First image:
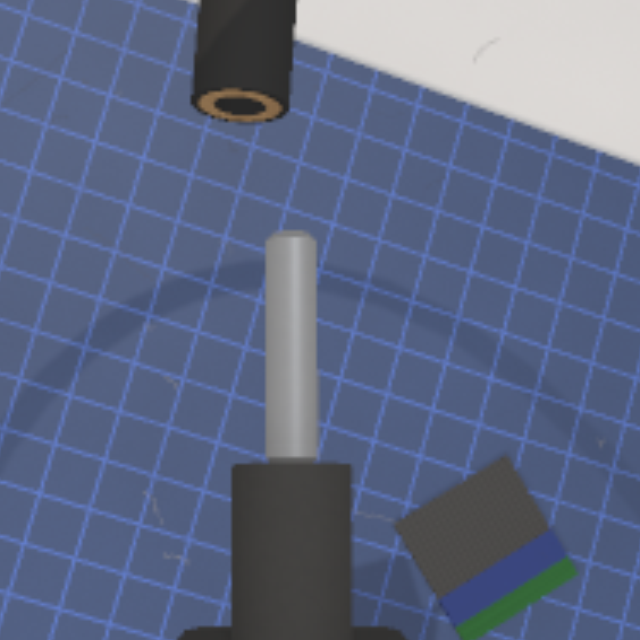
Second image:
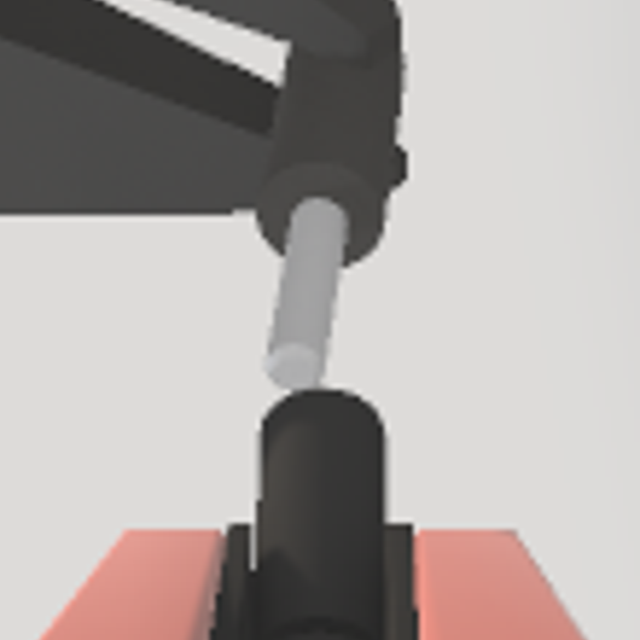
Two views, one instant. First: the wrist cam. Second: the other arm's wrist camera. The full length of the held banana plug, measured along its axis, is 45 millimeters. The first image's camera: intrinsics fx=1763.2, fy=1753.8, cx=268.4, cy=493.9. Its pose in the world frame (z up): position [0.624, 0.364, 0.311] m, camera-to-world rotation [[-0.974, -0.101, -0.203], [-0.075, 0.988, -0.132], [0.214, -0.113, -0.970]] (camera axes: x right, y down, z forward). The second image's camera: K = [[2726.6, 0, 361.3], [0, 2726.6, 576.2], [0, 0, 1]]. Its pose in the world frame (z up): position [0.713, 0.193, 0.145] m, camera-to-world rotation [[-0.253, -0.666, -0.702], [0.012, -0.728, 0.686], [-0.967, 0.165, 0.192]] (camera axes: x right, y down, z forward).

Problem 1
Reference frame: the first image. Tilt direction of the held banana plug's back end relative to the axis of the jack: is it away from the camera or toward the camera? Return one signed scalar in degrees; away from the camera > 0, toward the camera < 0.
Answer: 5
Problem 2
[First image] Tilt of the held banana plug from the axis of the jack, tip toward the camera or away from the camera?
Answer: toward
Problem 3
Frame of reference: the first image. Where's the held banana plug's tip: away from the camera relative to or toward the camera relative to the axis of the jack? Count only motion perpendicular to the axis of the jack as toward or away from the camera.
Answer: toward
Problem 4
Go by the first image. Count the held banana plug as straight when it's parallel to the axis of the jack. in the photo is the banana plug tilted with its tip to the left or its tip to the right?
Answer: left
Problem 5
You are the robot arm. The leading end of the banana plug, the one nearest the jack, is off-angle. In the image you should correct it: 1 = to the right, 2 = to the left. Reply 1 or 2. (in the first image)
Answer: 1
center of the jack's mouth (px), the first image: (239, 105)
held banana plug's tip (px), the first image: (290, 234)
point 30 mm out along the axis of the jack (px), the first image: (210, 477)
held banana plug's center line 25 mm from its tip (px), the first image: (292, 557)
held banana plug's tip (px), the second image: (294, 373)
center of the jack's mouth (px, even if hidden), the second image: (322, 434)
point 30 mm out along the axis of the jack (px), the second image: (327, 137)
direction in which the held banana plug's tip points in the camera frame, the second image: [-0.09, 0.67, -0.74]
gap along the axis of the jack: 10.9 mm
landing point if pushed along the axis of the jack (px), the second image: (291, 489)
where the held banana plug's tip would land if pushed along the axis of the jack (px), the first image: (300, 99)
